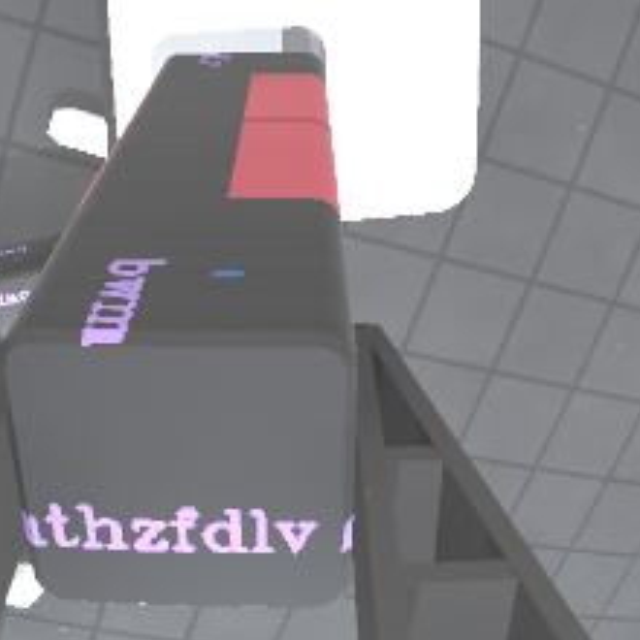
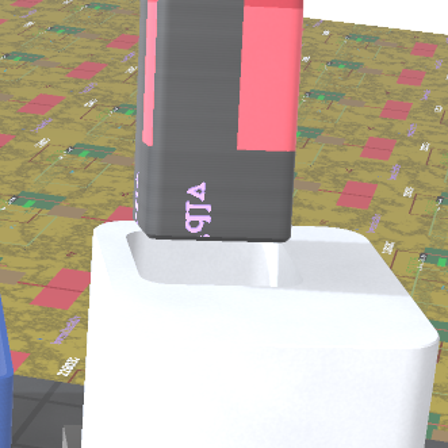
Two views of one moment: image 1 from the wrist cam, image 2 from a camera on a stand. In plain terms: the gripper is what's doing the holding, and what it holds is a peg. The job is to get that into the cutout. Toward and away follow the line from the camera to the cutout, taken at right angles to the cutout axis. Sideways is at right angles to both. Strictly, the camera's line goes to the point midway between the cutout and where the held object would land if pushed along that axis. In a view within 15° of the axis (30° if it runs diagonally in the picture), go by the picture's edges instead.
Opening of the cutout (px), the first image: [240, 116]
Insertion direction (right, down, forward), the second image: [-0.08, 0.91, 0.40]
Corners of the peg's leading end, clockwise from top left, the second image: [135, 221], [263, 225], [287, 243], [150, 239]
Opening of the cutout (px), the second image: [212, 257]
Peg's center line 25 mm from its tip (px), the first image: [237, 165]
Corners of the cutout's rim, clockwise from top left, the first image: [147, 36], [324, 25], [327, 191], [159, 206]
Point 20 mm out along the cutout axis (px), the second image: [219, 176]

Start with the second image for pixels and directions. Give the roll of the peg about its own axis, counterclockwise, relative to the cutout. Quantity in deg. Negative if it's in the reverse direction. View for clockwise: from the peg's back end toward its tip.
-1

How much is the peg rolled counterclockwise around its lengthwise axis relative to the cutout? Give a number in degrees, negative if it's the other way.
-1
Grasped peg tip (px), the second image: [209, 232]

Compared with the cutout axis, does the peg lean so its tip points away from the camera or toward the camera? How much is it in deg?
Toward, 10°

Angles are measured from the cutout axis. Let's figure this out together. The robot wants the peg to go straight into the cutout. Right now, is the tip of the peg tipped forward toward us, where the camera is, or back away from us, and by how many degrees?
Forward toward us, 10 degrees.

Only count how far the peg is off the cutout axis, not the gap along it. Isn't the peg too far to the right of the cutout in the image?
No
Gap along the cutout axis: 6.4 mm
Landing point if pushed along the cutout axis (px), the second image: [207, 257]
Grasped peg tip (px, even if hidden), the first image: [244, 129]
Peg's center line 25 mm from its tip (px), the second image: [214, 125]

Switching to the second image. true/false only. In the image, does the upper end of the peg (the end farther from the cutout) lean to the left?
true

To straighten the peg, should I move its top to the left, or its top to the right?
Top to the right
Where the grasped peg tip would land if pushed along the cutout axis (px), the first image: [240, 121]
